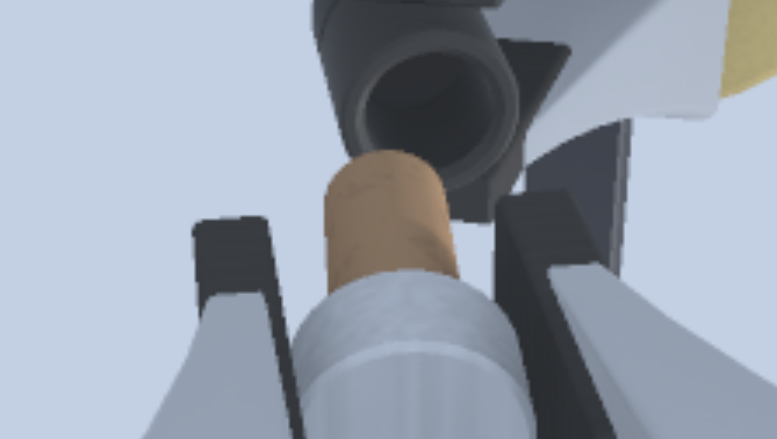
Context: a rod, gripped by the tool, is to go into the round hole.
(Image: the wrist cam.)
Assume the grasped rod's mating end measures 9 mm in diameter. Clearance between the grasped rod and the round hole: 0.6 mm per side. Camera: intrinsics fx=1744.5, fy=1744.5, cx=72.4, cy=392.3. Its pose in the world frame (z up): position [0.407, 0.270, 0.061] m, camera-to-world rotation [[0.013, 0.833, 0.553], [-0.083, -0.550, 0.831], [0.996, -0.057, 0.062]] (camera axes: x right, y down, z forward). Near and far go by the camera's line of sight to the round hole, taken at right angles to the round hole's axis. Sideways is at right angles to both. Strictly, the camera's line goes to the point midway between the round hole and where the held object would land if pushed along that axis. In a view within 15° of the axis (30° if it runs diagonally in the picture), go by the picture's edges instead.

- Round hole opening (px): (430, 117)
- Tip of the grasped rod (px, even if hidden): (383, 196)
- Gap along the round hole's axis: 9 mm
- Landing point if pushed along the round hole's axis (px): (367, 142)
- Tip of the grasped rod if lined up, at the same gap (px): (449, 169)
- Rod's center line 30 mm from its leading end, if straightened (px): (450, 421)
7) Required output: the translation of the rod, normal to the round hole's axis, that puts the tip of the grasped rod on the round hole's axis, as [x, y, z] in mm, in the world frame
[-2.2, -0.5, 4.8]
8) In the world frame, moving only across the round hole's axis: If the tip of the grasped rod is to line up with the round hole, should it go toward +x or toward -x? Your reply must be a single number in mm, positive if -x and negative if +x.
2
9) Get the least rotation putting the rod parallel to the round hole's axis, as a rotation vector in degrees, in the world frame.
[-5, 0, -1]
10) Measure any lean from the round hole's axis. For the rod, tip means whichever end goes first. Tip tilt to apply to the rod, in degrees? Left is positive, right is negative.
+5°
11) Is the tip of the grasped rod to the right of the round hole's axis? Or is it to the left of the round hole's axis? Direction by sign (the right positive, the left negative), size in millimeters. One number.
-5
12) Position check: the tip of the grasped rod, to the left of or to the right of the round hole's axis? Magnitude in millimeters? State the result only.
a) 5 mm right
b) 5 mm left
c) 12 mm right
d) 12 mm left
b
